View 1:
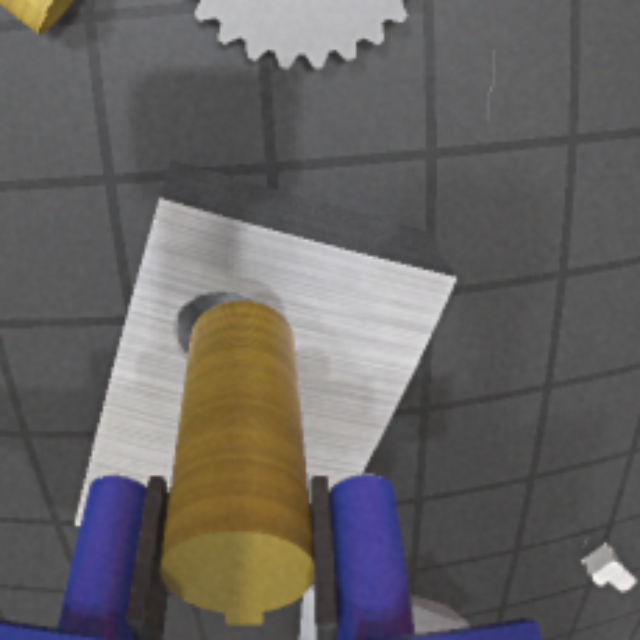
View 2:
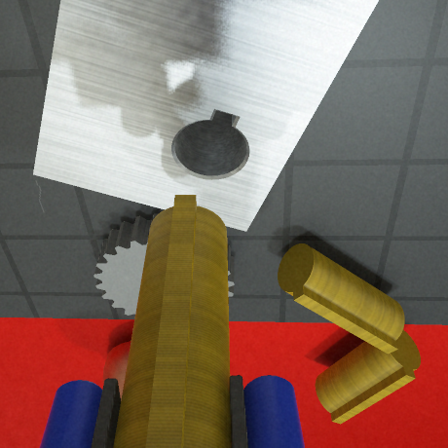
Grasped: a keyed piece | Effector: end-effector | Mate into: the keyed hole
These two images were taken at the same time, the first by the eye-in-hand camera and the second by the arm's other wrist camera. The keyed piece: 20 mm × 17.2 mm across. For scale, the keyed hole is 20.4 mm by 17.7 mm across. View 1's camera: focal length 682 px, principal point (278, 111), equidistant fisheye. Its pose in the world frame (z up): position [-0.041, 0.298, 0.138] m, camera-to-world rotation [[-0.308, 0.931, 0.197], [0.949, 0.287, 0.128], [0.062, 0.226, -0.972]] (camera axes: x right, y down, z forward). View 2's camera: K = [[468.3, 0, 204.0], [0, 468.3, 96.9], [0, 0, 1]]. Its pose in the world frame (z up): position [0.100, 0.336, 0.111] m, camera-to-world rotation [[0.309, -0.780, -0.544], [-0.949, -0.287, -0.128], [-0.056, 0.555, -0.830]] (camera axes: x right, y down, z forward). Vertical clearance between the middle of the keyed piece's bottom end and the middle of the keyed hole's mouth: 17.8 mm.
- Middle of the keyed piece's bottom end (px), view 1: (242, 343)
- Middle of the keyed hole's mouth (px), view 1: (221, 333)
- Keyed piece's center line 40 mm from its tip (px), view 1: (238, 532)
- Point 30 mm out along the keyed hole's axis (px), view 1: (219, 431)
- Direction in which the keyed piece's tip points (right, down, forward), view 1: [-0.03, -0.28, 0.96]
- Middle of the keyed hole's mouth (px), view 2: (210, 151)
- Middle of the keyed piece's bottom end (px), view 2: (188, 233)
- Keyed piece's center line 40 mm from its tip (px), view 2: (173, 436)
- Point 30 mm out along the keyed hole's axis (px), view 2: (203, 253)
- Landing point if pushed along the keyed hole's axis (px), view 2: (194, 177)
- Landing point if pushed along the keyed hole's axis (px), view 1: (241, 293)
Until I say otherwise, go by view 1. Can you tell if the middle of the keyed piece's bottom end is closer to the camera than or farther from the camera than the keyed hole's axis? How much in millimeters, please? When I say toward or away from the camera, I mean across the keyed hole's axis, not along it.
Closer, 9 mm
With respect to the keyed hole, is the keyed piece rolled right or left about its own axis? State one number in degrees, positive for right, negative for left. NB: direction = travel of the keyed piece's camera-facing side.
-20
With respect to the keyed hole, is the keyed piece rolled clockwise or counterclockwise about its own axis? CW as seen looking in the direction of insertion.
Counterclockwise
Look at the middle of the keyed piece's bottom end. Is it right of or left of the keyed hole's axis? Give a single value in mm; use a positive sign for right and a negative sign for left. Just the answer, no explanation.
4
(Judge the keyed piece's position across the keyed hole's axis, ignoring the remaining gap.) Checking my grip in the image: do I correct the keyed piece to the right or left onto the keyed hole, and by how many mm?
Left, 4 mm
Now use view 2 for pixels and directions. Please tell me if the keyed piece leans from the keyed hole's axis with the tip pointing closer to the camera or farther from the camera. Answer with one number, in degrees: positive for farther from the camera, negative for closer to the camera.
3
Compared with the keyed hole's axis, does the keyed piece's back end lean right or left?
Right
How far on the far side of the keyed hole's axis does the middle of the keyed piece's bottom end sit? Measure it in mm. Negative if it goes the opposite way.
9
